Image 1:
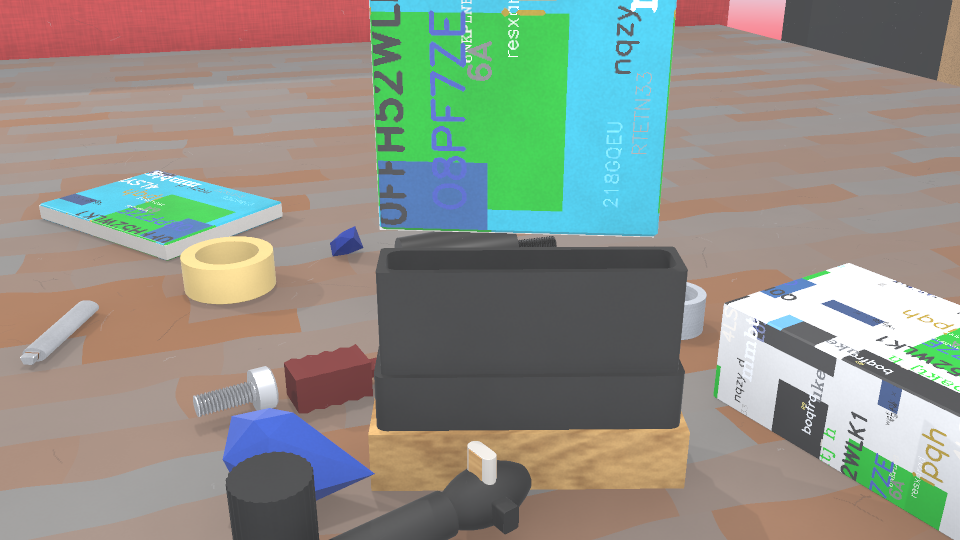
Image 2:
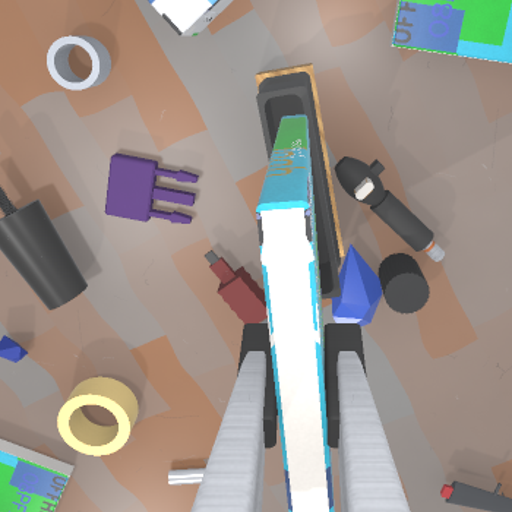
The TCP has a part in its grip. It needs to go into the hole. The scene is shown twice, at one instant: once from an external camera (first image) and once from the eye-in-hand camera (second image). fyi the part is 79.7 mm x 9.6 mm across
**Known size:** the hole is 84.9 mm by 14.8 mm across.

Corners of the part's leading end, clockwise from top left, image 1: (385,220), (653,227), (655,237), (381,229)
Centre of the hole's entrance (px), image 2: (300,200)

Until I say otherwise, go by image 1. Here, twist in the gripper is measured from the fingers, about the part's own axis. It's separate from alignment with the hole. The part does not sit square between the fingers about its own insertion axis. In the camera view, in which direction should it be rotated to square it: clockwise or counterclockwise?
Clockwise

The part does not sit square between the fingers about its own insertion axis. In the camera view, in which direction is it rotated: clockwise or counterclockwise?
Counterclockwise
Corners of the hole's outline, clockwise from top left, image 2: (262,99), (300,92), (335,292), (300,297)
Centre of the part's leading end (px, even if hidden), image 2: (302,217)

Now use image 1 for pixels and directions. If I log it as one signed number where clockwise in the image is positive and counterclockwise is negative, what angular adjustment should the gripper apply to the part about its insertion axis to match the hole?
-5°

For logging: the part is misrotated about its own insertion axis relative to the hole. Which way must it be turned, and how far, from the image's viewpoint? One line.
counterclockwise 5 degrees
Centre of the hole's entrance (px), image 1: (530,259)

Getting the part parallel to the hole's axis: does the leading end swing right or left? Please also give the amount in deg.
0°

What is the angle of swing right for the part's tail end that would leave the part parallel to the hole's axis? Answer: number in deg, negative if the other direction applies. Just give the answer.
0
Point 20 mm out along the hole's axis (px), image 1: (531,194)
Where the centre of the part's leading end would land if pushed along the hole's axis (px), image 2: (302,209)

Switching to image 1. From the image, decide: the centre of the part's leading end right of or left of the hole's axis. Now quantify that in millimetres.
Left, 3.8 mm

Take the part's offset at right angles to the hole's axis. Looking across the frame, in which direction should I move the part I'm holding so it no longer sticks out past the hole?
To the right.
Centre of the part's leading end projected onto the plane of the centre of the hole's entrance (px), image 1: (517,259)
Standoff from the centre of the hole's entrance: 9.7 mm
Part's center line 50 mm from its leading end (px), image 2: (301,271)
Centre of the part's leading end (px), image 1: (517,228)

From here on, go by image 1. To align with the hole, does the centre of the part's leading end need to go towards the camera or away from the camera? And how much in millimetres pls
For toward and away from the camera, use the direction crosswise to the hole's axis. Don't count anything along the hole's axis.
Away, 0.4 mm
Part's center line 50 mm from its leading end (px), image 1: (520,54)
